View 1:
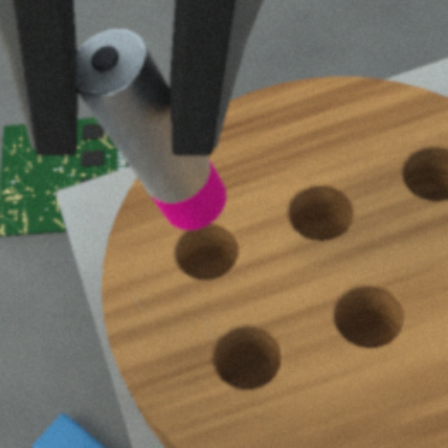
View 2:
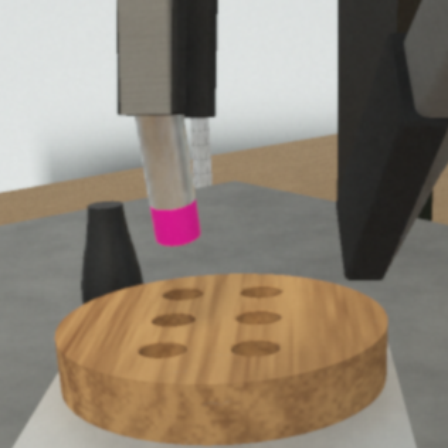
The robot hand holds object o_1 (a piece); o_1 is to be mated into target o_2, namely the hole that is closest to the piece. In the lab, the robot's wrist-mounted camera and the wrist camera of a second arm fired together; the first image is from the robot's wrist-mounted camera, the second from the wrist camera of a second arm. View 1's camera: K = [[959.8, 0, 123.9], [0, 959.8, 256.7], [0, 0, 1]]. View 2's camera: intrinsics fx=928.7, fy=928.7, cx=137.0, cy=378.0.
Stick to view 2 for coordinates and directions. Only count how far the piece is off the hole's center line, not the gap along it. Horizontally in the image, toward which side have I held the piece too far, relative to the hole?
The right.
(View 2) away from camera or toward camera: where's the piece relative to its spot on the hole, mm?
toward camera, 2.5 mm
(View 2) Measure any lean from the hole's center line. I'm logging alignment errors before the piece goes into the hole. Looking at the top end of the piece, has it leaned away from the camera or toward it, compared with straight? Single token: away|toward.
toward
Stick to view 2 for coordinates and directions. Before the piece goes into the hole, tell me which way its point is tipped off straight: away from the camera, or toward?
Away
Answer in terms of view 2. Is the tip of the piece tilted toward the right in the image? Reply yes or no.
yes
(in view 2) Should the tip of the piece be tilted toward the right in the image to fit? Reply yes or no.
no
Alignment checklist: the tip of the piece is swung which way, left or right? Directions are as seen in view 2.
right
